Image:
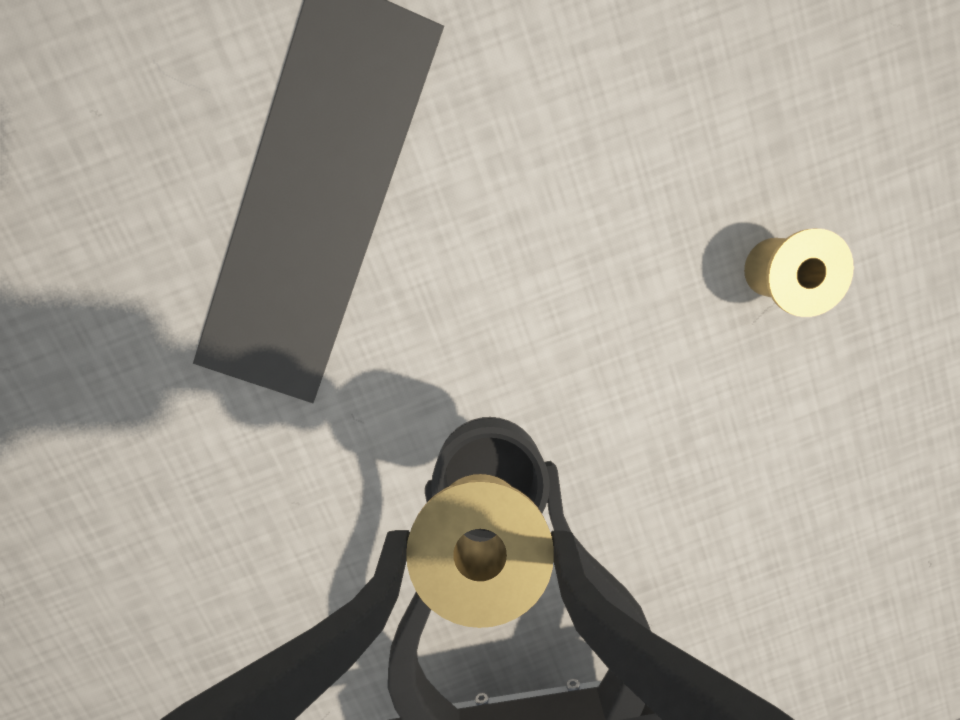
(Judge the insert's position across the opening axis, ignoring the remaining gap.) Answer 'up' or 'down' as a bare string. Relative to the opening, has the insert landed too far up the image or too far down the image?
down

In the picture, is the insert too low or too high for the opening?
It's too low in the picture.

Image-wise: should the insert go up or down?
Up

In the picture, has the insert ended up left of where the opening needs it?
Yes

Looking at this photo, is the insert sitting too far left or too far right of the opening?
It's sitting too far left.
